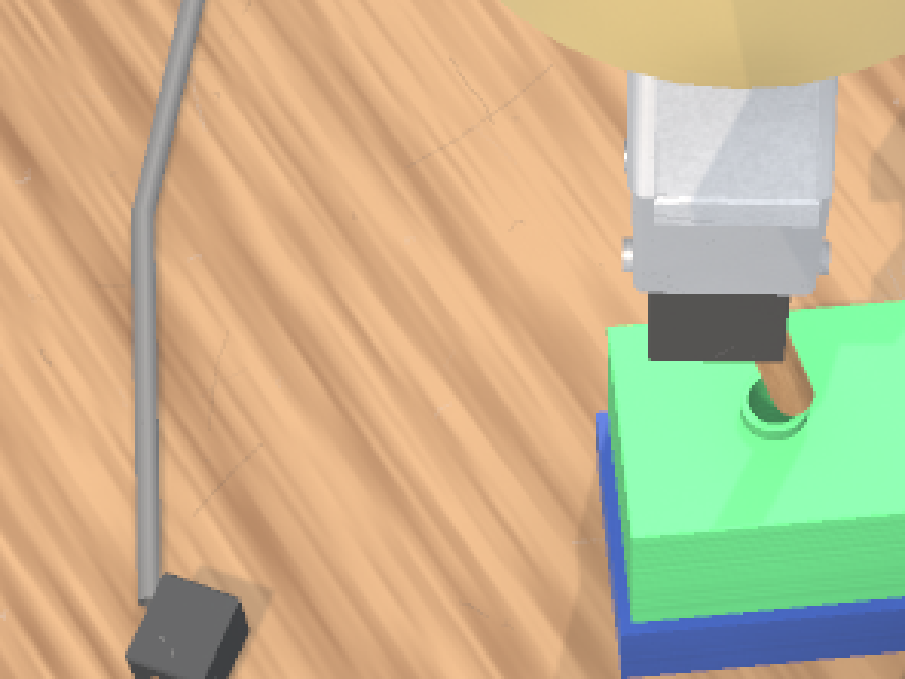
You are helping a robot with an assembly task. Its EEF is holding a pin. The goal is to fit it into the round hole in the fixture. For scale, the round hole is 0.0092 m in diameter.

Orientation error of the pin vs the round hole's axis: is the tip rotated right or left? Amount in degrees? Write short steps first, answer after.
Tip at (793, 396)
10 mm back along its center line: (782, 371)
If it were straight, that would be at (796, 369)
The difference has a component of 13.7 px left
At about 6.07 px/mm, that's 13.7 / 6.07 = 2.3 mm
Its back end leans asin(2.3 / 10) = 13° that way, so its tip points right
Final answer: 13° right
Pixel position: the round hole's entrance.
(775, 399)
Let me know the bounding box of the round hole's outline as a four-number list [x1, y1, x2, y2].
[747, 374, 802, 423]
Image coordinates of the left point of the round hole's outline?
(748, 396)
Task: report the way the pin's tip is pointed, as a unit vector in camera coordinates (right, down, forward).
[0.22, 0.32, 0.92]
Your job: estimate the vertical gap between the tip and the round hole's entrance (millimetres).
1.0
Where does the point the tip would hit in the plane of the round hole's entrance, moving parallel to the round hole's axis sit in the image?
(793, 398)
